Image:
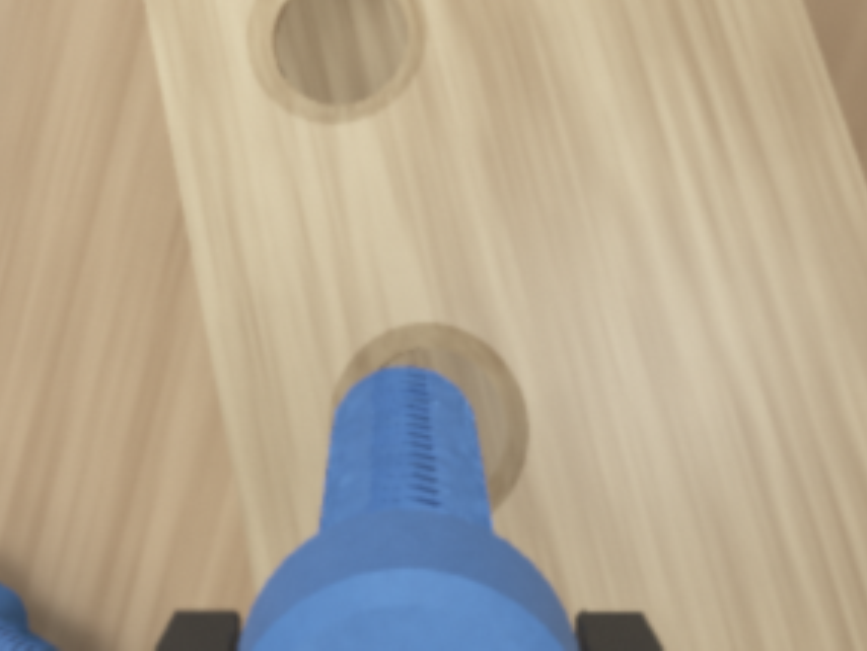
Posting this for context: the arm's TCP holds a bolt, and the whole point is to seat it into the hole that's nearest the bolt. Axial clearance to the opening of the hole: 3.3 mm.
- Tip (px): (404, 436)
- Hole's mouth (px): (427, 427)
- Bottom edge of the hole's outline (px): (428, 509)
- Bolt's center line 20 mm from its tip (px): (406, 541)
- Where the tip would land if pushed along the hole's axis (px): (410, 435)
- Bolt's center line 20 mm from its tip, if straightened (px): (357, 448)
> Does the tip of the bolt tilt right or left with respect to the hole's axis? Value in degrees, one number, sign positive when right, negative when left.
-9
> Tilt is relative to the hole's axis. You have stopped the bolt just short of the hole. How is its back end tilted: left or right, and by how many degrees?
Right, 9°
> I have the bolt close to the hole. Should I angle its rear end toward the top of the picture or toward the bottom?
Top
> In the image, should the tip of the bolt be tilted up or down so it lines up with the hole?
down
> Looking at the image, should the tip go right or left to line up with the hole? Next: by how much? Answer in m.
0.0014 m right
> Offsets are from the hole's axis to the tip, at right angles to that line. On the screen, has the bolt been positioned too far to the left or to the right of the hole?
It has been positioned too far to the left.
